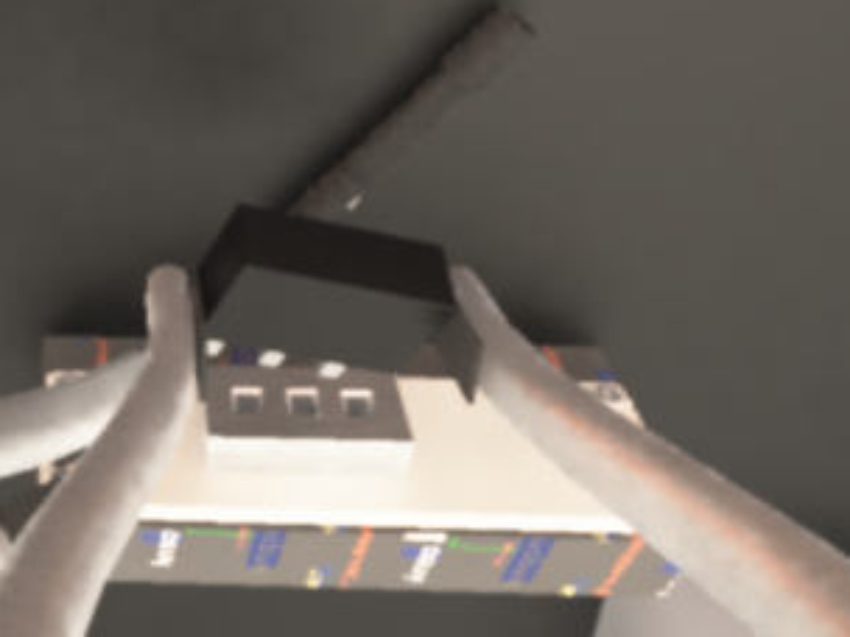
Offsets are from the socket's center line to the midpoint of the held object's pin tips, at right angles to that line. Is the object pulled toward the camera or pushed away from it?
pulled
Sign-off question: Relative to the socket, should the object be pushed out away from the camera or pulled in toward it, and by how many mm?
Out away from the camera, 17.4 mm
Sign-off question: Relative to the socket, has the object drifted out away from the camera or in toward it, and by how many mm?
In toward the camera, 17.4 mm
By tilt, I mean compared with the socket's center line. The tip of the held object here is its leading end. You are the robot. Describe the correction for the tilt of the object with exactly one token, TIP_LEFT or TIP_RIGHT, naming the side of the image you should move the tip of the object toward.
TIP_RIGHT
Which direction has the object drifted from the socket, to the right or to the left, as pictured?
It has drifted to the left.
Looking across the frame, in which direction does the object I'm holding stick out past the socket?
To the left.
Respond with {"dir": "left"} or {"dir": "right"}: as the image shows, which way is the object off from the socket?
{"dir": "left"}
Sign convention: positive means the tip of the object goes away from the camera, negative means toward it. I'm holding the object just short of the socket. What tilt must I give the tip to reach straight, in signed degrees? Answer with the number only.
-5
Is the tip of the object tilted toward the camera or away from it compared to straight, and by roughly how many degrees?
Away from the camera, 5°
